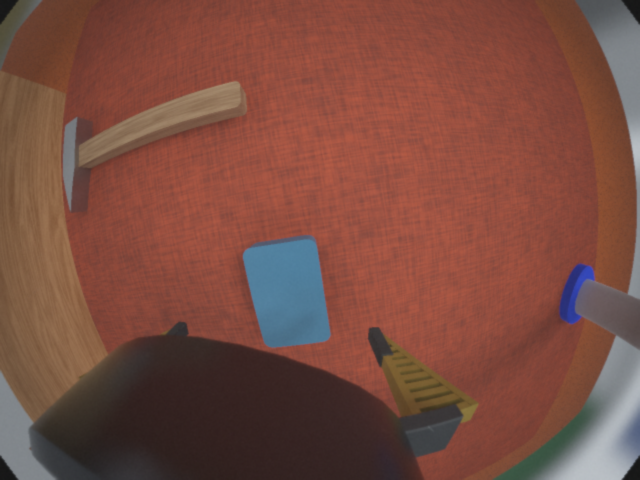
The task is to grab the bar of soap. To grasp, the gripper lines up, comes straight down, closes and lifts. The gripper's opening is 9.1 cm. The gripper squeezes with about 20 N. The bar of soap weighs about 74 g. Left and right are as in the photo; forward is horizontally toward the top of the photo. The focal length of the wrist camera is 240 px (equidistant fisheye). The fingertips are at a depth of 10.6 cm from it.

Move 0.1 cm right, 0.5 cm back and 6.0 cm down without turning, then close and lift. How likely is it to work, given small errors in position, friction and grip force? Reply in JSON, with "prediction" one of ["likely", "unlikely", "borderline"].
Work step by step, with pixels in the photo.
Open fingertips: (225, 296) and (349, 297)
Their height above the table: 2.0 cm
Way in: clear.
The fingers overlap it by 0.3 cm from their tips.
Width at the pads: 5.1 cm
Once gripped, the pads press on it about 10° from head-on.
Weight: about 74 g
Center of mass: (289, 292), 0.1 cm horizontally from the middle of where it's gripped
The pads can hold that.
Answer: {"prediction": "likely"}

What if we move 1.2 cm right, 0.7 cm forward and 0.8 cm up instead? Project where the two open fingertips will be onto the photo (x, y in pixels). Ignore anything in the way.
(199, 325) and (397, 326)

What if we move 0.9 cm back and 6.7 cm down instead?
(228, 297) and (347, 298)

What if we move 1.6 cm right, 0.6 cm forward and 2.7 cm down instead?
(230, 299) and (385, 299)

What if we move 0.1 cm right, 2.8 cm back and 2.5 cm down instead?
(214, 346) and (356, 350)
